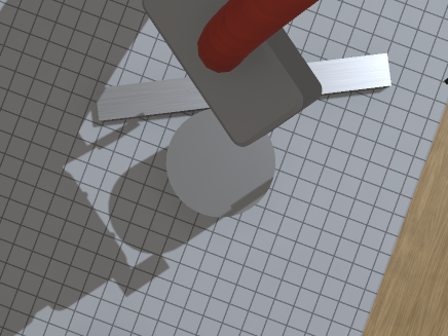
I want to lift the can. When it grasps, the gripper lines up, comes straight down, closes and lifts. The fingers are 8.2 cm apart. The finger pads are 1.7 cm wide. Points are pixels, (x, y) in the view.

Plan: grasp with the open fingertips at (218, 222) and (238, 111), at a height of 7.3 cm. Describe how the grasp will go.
It's held firmly, and lifts cleanly.
